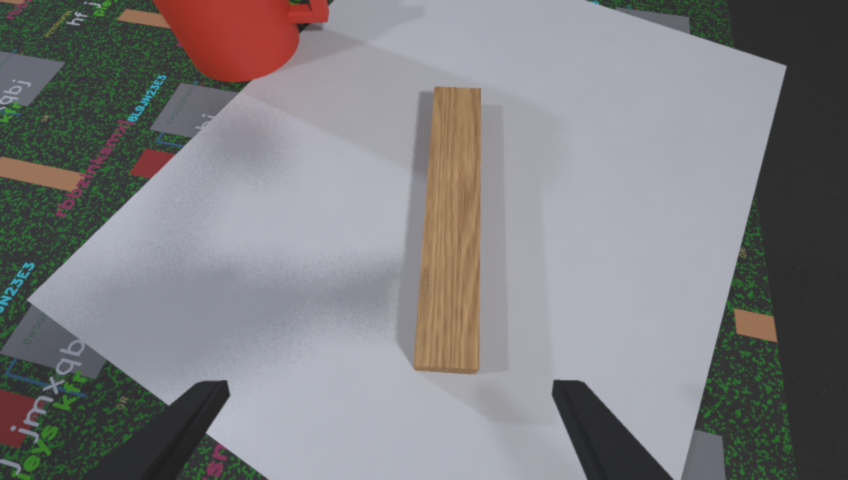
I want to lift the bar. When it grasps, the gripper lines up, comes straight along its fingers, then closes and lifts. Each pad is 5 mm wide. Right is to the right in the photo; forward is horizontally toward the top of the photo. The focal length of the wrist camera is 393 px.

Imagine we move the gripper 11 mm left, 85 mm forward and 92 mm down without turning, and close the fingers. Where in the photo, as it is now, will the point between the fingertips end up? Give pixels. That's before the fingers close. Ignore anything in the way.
[391, 242]

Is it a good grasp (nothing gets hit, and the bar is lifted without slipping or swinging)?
No.

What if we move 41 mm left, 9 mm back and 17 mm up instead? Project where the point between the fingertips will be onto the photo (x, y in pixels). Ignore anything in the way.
[189, 426]

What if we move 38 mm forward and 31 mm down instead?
[401, 285]

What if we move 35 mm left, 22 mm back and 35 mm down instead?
[286, 469]
